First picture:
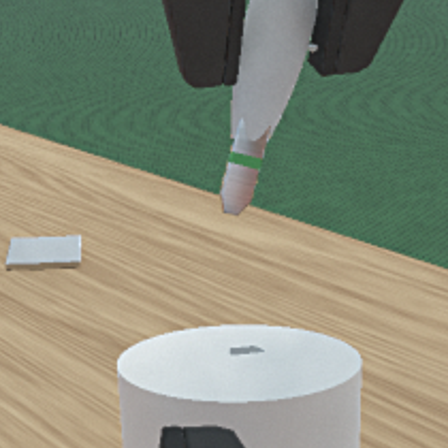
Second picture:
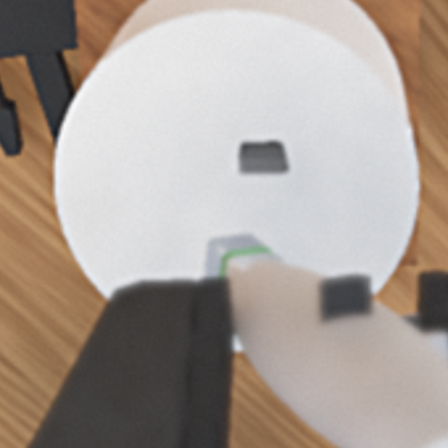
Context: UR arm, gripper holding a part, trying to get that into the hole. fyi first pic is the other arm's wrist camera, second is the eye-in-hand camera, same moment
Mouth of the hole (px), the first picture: (245, 350)
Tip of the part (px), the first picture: (229, 214)
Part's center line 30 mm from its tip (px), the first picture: (280, 18)
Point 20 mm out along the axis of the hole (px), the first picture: (242, 228)
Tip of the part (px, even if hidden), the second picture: (224, 246)
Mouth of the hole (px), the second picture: (262, 157)
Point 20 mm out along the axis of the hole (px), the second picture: (250, 234)
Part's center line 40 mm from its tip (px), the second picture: (404, 414)
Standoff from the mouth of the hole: 22 mm
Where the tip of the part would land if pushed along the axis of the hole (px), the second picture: (242, 158)
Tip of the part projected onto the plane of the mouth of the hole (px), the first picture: (232, 351)

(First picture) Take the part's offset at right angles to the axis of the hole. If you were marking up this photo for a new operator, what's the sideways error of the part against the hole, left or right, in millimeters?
Left, 2 mm

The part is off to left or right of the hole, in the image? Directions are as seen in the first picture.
Left

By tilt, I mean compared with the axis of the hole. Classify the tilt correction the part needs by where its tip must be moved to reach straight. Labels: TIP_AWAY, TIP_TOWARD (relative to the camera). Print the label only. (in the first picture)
TIP_AWAY

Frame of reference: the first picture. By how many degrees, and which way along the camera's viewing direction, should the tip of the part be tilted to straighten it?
14° away from the camera

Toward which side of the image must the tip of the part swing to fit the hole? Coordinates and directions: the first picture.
Right

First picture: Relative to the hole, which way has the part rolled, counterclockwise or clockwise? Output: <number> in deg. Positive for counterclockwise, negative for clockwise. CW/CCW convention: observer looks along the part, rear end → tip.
+1
